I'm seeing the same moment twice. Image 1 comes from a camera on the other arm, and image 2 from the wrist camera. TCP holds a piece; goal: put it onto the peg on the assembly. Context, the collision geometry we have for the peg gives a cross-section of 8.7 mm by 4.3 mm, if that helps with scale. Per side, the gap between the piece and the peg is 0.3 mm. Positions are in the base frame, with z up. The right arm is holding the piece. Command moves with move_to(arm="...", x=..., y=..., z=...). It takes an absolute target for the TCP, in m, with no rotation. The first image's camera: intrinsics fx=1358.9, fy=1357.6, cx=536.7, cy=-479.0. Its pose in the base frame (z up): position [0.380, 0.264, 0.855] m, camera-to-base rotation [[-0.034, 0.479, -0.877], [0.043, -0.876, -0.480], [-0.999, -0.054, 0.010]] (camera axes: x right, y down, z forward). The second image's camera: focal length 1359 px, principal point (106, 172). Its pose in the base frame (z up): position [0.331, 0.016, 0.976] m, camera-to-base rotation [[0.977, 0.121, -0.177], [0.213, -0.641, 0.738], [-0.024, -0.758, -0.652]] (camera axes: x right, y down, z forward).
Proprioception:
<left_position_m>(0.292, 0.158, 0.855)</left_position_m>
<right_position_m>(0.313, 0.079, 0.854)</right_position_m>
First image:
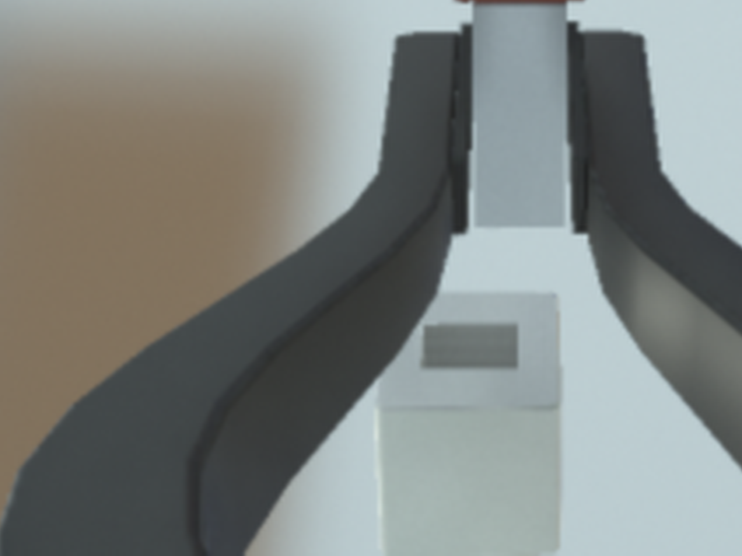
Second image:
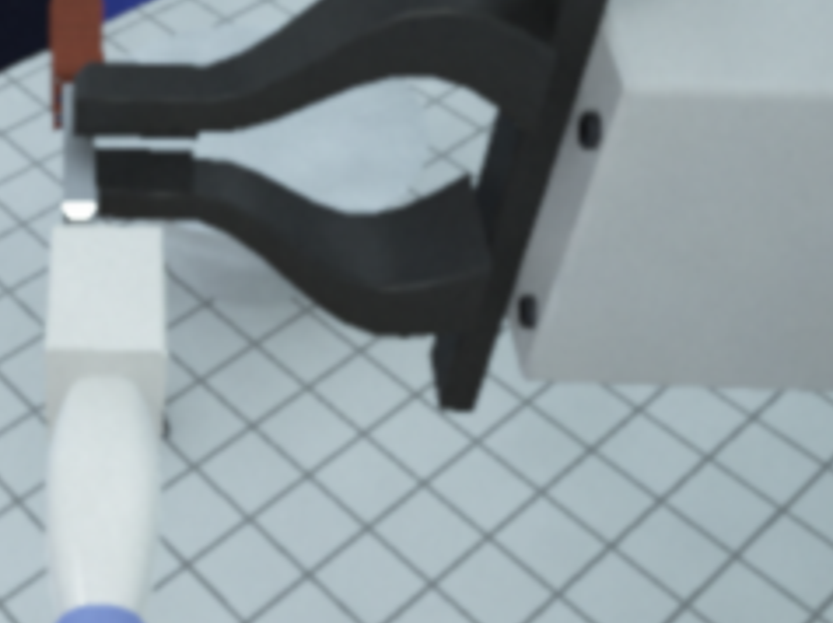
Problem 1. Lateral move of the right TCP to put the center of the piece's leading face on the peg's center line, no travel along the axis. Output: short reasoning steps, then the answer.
Now at (0.313, 0.079, 0.854)
Move by (-0.003, -0.001, -0.005)
x: 0.313 - 0.003 = 0.310
y: 0.079 - 0.001 = 0.078
z: 0.854 - 0.005 = 0.849
=> move_to(arm="right", x=0.310, y=0.078, z=0.849)
